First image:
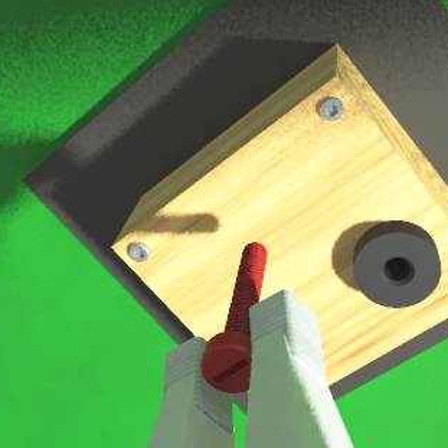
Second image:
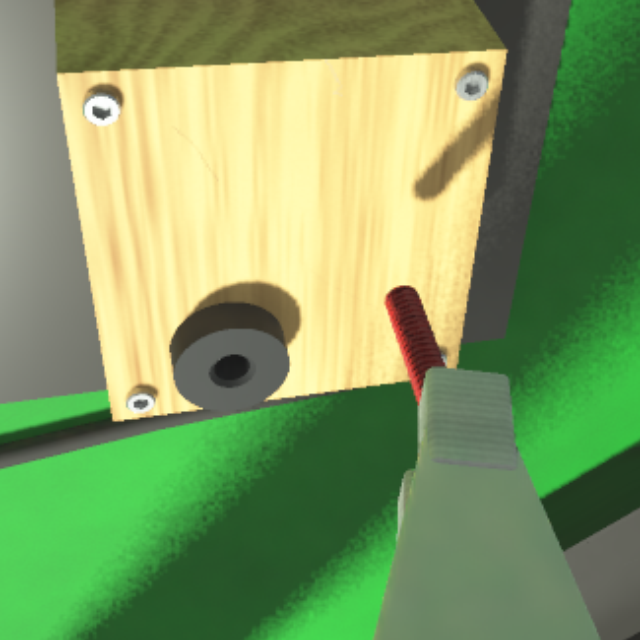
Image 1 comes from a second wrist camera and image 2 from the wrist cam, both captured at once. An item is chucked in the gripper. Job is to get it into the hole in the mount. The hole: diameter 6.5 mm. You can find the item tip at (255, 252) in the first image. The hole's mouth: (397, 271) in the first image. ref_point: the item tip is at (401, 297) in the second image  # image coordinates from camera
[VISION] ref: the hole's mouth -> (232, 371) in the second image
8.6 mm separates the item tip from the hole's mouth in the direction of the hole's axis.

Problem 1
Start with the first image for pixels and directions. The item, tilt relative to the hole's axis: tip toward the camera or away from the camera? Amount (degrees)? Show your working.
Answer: Tip at (255, 252)
30 mm back along its center line: (240, 326)
If it were straight, that would be at (239, 322)
The difference has a component of 4.5 px away from the camera
At about 4.28 px/mm, that's 4.5 / 4.28 = 1.1 mm
Its back end leans asin(1.1 / 30) = 2° that way, so its tip points toward the camera
=> 2 degrees toward
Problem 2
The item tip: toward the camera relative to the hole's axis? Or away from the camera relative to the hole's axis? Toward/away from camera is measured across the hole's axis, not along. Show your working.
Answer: The first image: tip at (255, 252), hole at (397, 271)
The second image: tip at (401, 297), hole at (232, 371)
Let g be the gap along the axis, d the offset away from the first image's camera, and s the offset to the right in the first image
s ≈ -33.4 mm
In the first image it looks -8.3 mm out along the axis: 0.48 g + 0.86 d + 0.16 s = -8.3
In the second image it looks -6.4 mm out along the axis: 0.72 g - 0.49 d + 0.5 s = -6.4
Solving: g = 8.7 mm, d = -8.3 mm
=> toward
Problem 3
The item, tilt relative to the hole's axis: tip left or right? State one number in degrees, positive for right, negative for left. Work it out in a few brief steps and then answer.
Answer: Tip at (255, 252)
30 mm back along its center line: (240, 326)
If it were straight, that would be at (239, 322)
The difference has a component of 0.0 px right
At about 5.03 px/mm, that's 0.0 / 5.03 = 0.0 mm
Its back end leans asin(0.0 / 30) = 0° that way
=> 0
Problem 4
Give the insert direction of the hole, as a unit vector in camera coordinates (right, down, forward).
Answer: [0.15, -0.43, 0.89]
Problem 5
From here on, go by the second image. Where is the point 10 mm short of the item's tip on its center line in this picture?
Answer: (415, 337)
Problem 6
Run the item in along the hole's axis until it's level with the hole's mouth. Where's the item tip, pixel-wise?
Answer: (388, 265)
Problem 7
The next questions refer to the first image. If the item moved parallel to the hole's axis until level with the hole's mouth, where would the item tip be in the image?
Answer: (258, 236)
